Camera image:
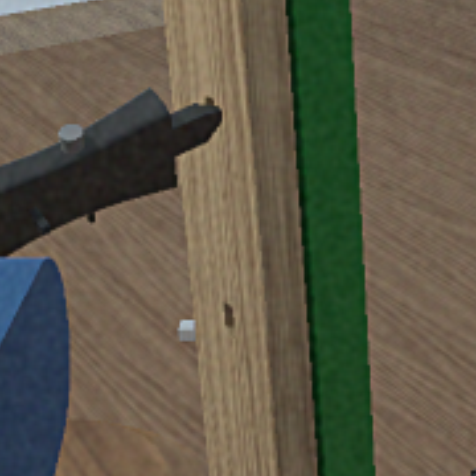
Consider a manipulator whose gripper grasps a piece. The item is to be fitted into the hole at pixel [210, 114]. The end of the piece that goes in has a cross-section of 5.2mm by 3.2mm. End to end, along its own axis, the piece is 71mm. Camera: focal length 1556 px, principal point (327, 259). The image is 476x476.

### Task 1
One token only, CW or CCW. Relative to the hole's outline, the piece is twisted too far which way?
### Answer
CW
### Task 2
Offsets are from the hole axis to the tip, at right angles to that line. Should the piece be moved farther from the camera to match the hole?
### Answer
Yes
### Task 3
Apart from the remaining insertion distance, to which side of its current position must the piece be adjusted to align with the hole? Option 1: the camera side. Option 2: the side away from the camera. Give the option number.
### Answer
2
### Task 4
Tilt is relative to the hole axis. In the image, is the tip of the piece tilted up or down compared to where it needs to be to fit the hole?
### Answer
up
